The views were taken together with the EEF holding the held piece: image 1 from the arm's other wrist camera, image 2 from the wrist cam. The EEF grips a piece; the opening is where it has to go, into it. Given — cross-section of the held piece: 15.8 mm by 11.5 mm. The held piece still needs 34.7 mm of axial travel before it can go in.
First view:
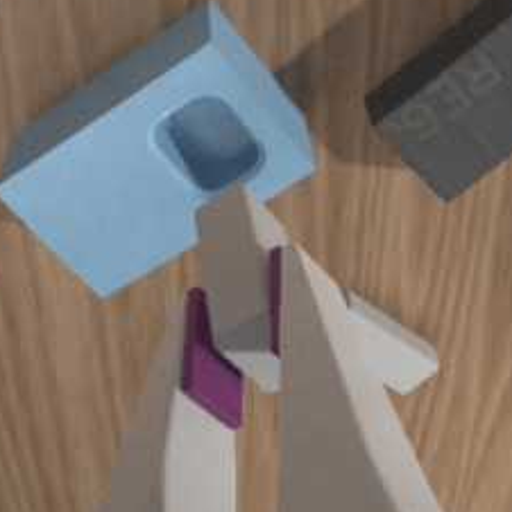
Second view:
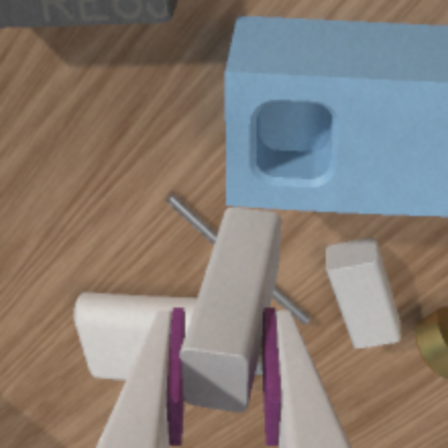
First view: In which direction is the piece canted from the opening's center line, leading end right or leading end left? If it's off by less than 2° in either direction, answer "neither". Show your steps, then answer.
Leading end at [240, 222]
30 mm back along its center line: [262, 320]
If it were straight, that would be at [246, 324]
The difference has a component of 15.9 px right
At about 6.29 px/mm, that's 15.9 / 6.29 = 2.5 mm
Its rear end leans asin(2.5 / 30) = 5° that way, so its leading end points left
Answer: Left
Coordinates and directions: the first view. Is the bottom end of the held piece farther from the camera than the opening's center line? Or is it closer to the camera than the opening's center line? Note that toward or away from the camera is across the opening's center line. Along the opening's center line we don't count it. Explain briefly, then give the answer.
The first view: leading end at [240, 222], opening at [206, 148]
The second view: leading end at [252, 238], opening at [293, 145]
Let g be the gap along the axis, d the offset away from the first view's camera, and s the offset to the right in the first view
s ≈ 6.3 mm
In the first view it looks 14.2 mm out along the axis: 0.49 g + 0.87 d - 0.03 s = 14.2
In the second view it looks 19.6 mm out along the axis: 0.59 g - 0.67 d - 0.46 s = 19.6
Solving: g = 34.7 mm, d = -3.0 mm
Answer: Closer
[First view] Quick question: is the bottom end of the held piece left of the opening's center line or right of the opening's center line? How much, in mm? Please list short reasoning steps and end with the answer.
Leading end at [240, 222], opening at [206, 148]
Gap along the axis ≈ 34.7 mm
Pushed straight in, it lands at [234, 135]
Its miss has a component of 28.4 px right
Scale that way ≈ 4.5 px/mm
Offset = 28.4 / 4.5 = 6.3 mm
Answer: 6.3 mm right
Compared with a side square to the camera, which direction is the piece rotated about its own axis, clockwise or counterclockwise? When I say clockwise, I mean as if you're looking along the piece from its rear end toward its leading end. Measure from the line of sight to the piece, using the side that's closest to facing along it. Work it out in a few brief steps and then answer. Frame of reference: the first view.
Across its leading end, its midline runs from [215, 238] to [264, 205]
Square to the camera, that would run from [210, 228] to [269, 215]
So it's rolled about 26° counterclockwise
Answer: Counterclockwise
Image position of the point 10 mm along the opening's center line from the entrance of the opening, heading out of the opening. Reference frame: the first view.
[206, 171]
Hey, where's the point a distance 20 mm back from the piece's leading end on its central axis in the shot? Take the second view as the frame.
[234, 307]
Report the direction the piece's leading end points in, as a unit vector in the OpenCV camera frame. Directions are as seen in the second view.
[0.19, -0.42, 0.88]
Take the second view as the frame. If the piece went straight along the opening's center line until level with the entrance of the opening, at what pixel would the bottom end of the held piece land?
[264, 139]
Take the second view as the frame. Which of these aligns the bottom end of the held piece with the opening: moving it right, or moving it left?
Right
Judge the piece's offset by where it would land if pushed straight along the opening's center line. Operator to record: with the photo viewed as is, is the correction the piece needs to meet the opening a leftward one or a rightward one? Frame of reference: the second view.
Rightward
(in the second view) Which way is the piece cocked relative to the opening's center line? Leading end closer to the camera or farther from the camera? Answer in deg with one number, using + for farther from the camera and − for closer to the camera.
2
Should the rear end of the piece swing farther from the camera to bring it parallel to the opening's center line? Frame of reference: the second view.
Yes
